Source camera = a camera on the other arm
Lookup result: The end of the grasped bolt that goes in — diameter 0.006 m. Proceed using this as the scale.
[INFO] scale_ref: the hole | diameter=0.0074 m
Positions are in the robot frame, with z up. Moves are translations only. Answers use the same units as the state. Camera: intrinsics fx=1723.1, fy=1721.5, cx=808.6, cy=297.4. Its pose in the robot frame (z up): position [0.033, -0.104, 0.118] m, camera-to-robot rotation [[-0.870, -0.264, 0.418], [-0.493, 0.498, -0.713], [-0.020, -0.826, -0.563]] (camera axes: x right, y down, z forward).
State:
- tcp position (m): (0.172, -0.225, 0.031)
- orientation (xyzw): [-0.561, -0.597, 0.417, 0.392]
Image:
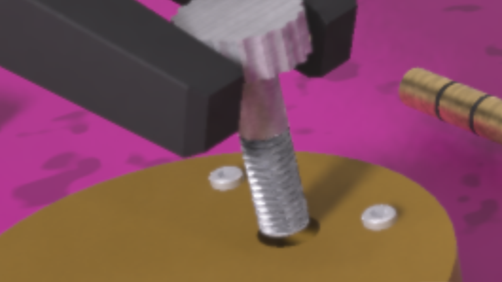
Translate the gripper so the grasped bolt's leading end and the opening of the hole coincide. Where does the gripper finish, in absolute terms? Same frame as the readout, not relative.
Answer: (0.172, -0.225, 0.030)
